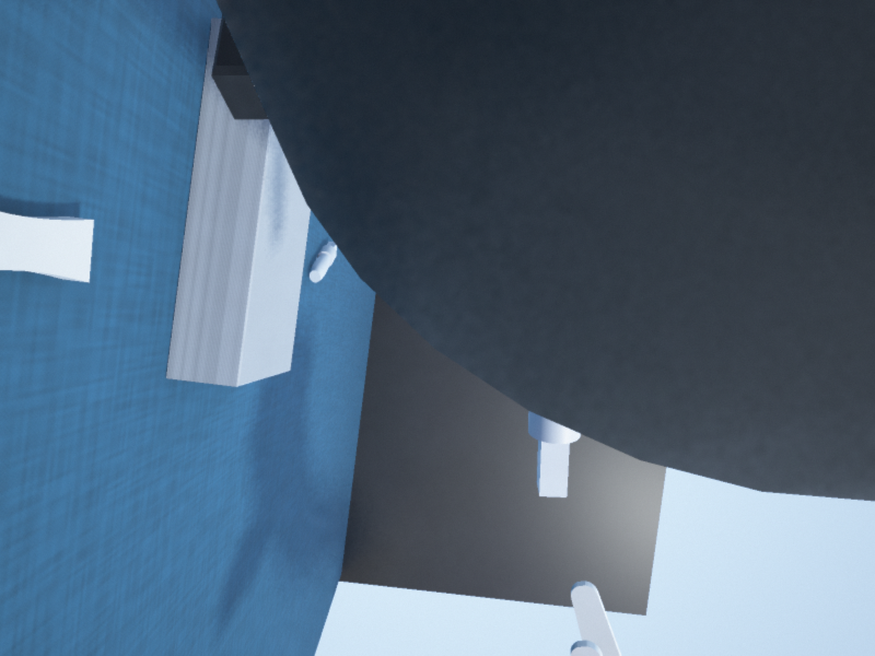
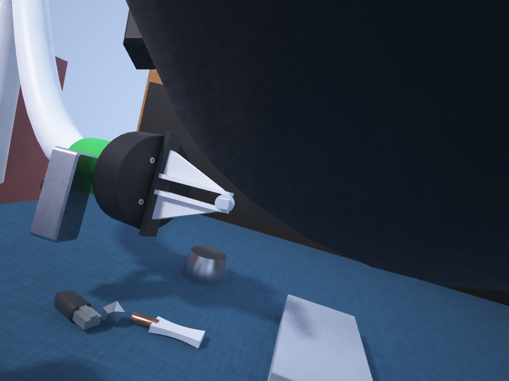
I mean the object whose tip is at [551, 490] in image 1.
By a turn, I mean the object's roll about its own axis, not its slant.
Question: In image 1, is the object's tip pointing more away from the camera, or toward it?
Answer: away

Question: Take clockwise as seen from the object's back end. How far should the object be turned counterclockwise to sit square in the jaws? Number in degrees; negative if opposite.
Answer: 5
